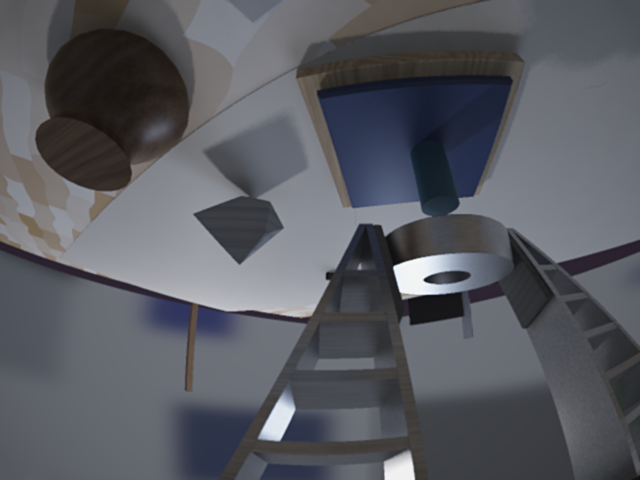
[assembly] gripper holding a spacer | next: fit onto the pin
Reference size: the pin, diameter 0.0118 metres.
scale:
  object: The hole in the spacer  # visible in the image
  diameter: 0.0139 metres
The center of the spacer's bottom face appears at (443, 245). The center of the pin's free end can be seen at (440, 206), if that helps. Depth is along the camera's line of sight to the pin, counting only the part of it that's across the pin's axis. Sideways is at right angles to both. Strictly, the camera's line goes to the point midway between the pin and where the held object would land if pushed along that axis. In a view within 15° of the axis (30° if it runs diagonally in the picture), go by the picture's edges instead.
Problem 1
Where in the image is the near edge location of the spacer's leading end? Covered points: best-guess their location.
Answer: (437, 215)

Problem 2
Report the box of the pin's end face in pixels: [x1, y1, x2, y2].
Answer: [421, 195, 459, 216]

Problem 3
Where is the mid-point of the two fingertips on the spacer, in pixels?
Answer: (440, 243)

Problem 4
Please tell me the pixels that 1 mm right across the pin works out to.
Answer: 3.3

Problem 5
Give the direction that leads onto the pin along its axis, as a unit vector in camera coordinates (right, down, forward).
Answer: [0.00, -0.91, 0.41]

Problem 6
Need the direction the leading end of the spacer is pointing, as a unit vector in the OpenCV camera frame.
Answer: [0.06, -0.91, 0.40]

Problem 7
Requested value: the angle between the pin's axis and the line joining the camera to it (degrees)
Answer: 62°

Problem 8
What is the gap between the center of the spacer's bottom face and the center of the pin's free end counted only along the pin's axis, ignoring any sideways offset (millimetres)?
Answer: 10.8 mm

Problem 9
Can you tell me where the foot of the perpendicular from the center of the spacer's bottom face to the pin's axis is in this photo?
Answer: (447, 240)

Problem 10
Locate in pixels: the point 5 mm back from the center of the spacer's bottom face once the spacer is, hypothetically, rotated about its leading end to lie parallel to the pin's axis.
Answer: (446, 262)

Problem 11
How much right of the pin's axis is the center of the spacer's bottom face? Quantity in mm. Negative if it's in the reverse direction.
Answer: -1.3

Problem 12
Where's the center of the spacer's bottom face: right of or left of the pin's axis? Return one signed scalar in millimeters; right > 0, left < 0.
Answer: -1.3

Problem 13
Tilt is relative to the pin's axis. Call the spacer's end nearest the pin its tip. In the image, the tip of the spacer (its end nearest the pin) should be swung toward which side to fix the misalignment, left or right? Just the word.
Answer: left

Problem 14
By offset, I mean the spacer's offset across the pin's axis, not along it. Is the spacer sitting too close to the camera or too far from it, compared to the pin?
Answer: Too far

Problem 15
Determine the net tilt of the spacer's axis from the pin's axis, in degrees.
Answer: 3°
